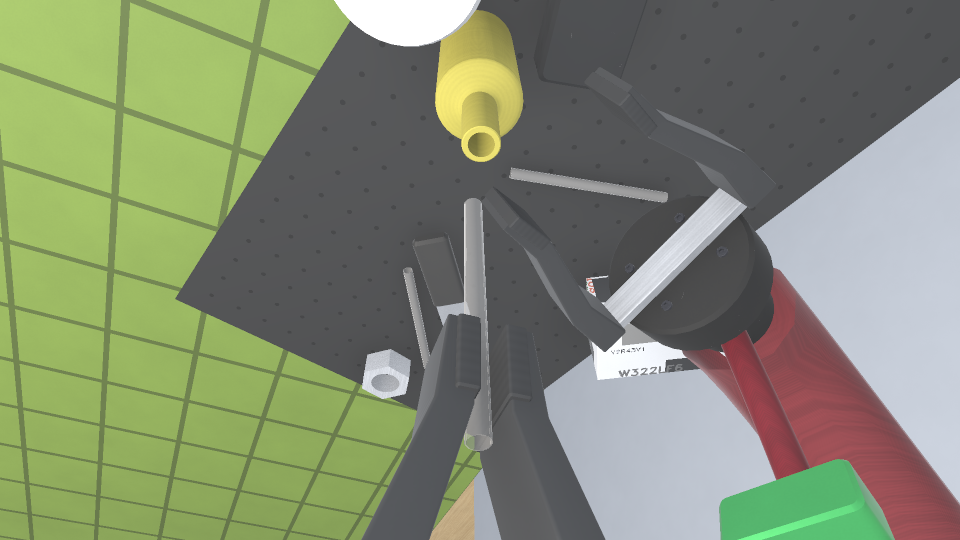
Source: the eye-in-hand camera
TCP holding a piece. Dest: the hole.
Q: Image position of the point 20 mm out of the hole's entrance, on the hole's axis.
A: (482, 172)
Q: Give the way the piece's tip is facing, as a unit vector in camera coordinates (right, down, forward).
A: [-0.02, -0.63, 0.77]
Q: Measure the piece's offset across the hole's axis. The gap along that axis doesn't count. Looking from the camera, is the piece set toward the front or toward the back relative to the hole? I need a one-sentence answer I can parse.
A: It is set toward the back.
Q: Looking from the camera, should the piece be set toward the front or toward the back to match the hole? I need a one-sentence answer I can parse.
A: It should be set toward the front.
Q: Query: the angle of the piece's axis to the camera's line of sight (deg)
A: 33 deg
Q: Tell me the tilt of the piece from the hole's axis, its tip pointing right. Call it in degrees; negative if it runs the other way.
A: 0
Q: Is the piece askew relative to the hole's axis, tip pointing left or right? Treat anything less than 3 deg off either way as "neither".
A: neither
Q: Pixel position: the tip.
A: (472, 205)
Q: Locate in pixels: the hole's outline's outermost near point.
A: (480, 132)
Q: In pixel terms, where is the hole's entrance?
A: (481, 144)
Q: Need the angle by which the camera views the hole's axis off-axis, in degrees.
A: 27 deg
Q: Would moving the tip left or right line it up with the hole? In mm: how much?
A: right, 3.6 mm
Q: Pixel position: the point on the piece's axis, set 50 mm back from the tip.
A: (475, 305)
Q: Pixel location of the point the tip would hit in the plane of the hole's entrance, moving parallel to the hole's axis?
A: (472, 172)
